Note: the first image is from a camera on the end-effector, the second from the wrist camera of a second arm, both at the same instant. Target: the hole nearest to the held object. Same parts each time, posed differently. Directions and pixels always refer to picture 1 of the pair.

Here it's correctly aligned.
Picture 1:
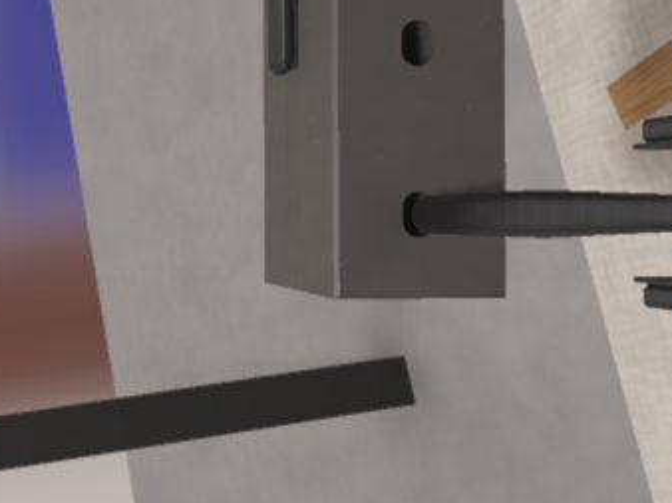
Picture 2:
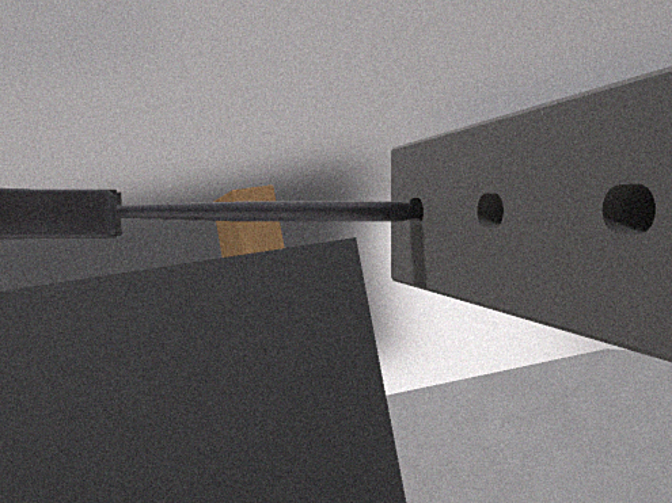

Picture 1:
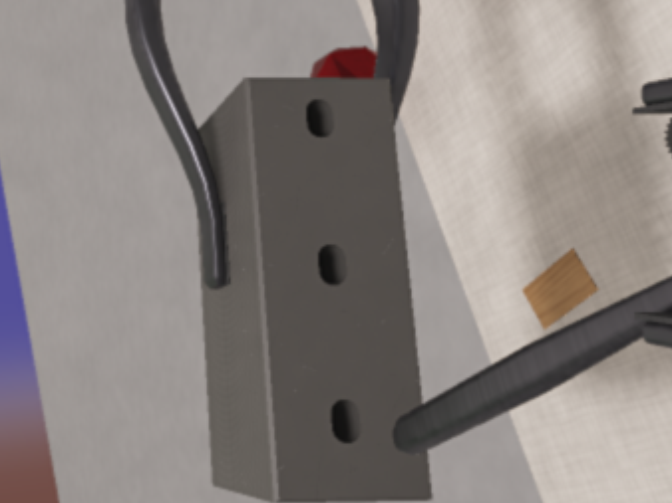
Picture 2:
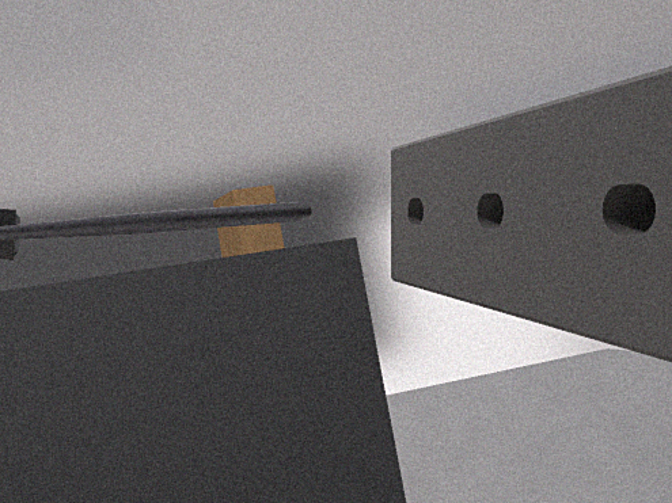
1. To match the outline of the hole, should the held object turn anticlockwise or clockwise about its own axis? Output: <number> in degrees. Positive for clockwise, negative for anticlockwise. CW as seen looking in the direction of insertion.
0
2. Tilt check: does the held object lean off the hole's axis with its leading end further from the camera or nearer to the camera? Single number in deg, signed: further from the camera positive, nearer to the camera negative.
-3
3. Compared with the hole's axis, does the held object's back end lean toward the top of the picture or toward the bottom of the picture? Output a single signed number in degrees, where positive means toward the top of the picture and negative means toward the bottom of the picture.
+16
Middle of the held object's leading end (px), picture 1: (400, 440)
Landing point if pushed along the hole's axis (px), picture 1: (346, 436)

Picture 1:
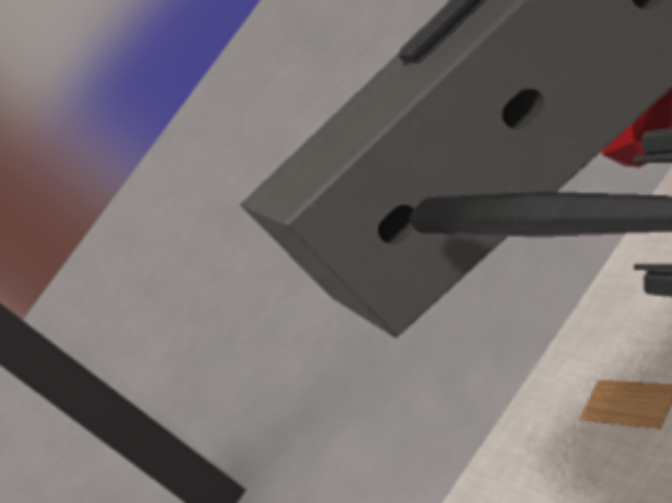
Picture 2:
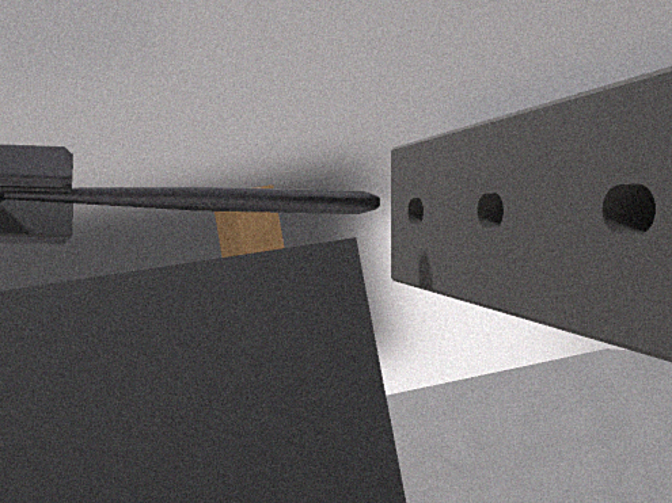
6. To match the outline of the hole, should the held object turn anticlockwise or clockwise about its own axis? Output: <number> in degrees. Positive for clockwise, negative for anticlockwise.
+15
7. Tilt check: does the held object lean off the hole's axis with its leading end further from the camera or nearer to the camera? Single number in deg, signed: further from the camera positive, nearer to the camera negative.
-2
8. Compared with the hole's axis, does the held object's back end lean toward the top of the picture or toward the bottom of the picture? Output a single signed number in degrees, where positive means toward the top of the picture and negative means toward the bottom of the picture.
+6
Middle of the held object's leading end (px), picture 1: (418, 215)
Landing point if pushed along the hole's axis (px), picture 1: (400, 210)
